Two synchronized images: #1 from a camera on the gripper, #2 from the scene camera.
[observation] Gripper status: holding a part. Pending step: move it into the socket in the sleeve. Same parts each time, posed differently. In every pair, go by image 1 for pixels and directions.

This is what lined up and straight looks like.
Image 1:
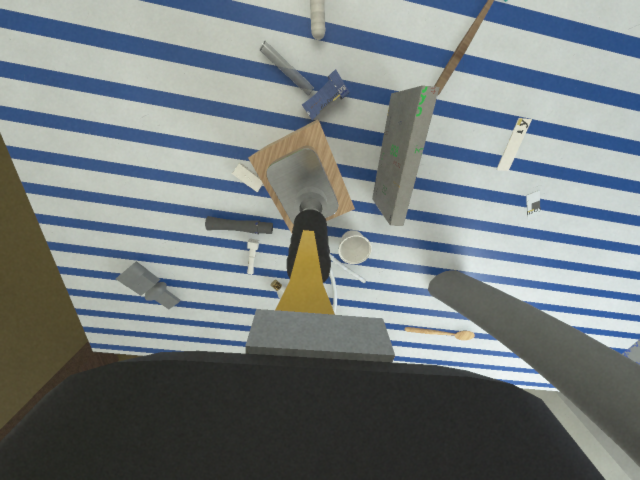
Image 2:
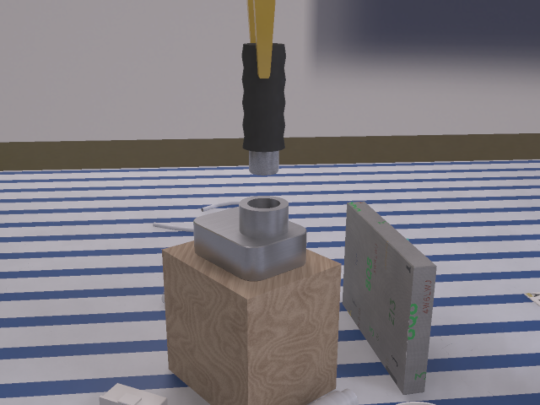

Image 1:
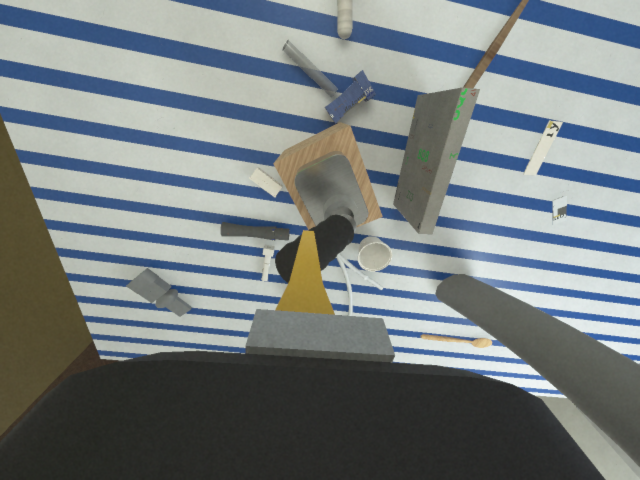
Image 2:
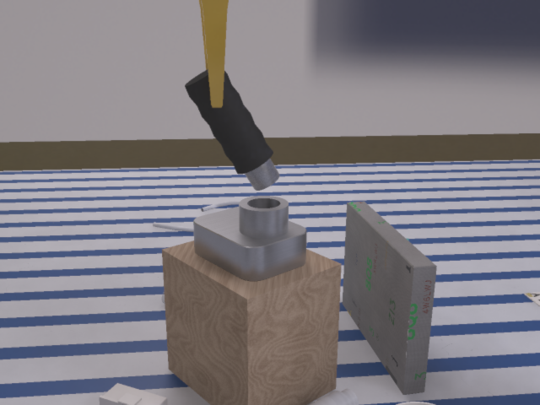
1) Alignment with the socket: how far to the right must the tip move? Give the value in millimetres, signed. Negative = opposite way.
-1.9
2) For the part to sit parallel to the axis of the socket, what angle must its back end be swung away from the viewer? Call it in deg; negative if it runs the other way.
12
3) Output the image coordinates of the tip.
x=346, y=224
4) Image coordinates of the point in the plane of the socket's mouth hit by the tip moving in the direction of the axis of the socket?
x=344, y=218
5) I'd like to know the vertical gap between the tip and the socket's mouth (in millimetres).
13.1 mm

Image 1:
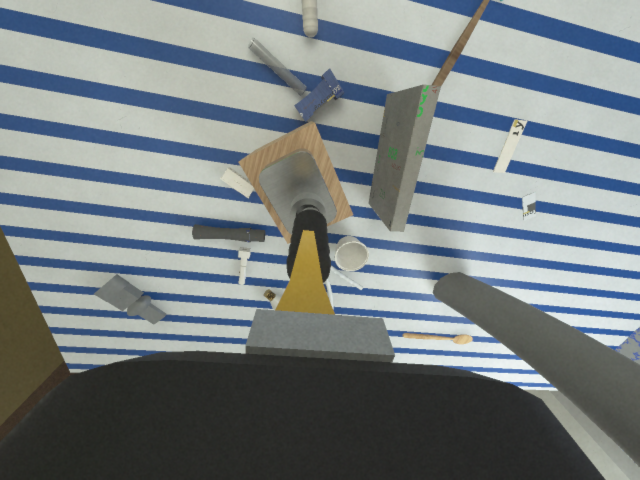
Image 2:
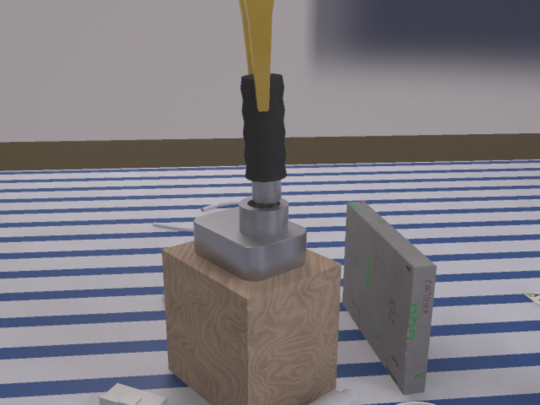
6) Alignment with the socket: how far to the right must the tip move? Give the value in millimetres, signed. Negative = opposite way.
-1.9
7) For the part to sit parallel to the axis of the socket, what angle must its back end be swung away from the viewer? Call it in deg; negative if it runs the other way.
-1
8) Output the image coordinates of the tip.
x=310, y=217
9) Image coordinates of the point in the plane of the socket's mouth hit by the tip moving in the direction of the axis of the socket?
x=310, y=216
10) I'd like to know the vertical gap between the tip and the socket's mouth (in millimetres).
2.5 mm

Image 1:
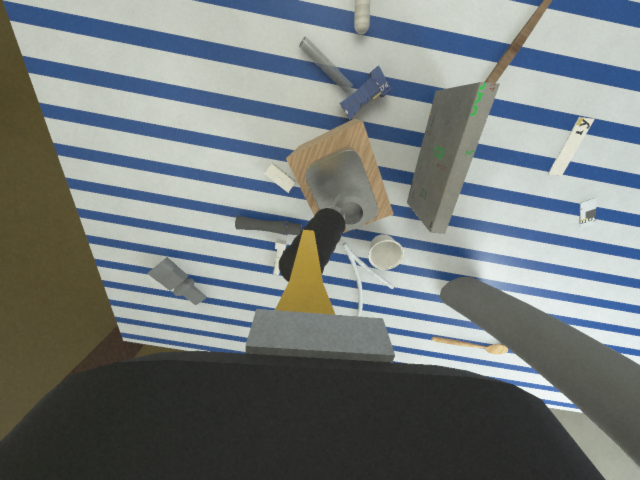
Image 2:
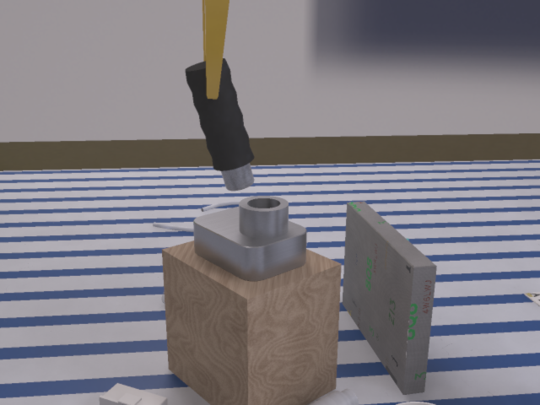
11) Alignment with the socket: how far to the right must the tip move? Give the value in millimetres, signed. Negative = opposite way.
13.4
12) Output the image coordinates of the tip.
x=334, y=215
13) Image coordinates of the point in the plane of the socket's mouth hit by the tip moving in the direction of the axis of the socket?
x=334, y=210
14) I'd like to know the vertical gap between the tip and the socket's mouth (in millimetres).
12.0 mm

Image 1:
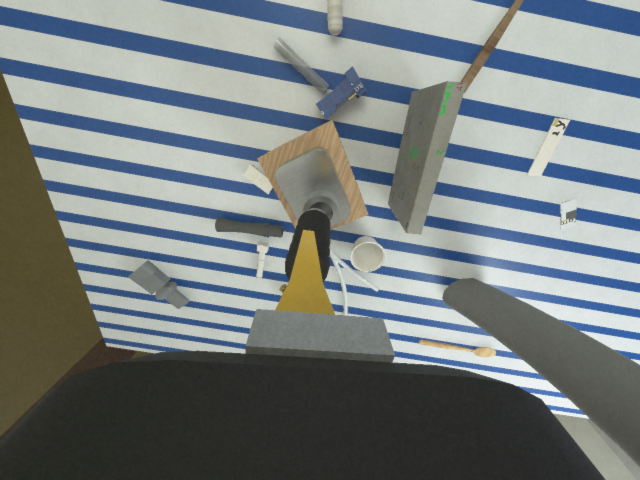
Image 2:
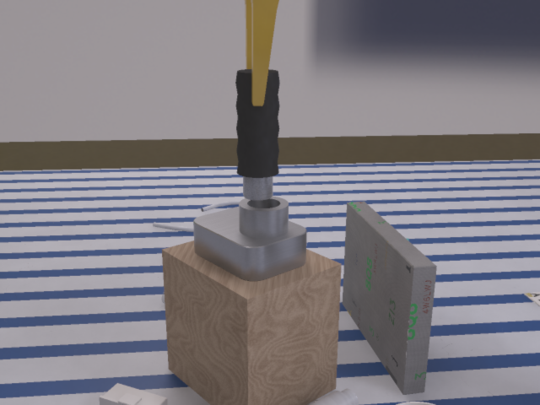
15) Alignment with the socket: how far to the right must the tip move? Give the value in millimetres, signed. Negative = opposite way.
3.8
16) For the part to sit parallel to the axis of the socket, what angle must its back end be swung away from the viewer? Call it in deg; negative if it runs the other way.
0
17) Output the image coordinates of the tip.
x=315, y=218
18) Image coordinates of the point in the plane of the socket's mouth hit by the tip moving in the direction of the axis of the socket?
x=315, y=215
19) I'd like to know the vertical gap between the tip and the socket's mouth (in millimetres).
5.4 mm

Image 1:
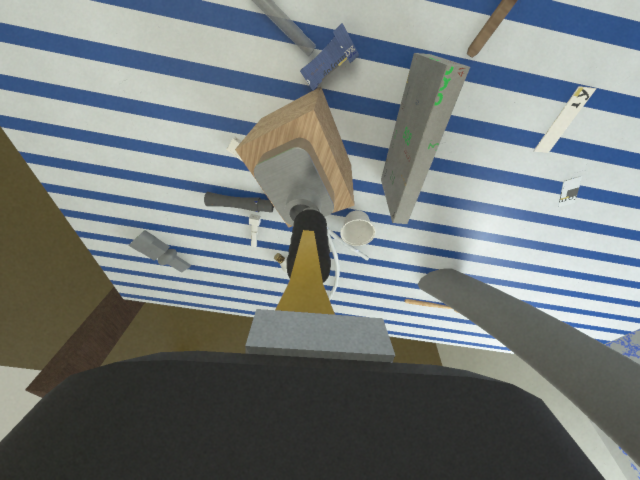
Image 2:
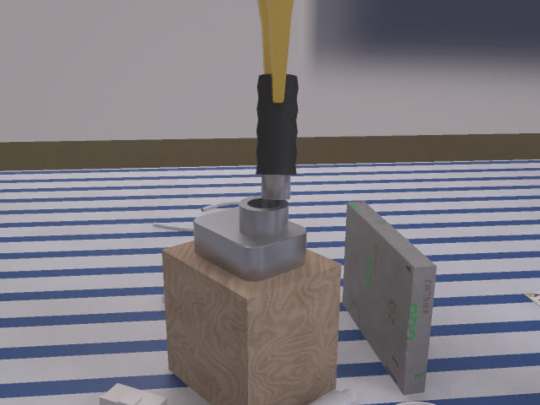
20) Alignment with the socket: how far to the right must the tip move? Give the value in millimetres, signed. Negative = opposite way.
-7.3
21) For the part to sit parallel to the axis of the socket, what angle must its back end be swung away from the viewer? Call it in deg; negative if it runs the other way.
15
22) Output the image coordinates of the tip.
x=310, y=217
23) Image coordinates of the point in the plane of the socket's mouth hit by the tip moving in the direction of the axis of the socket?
x=310, y=215
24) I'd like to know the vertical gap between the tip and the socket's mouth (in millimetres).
2.3 mm
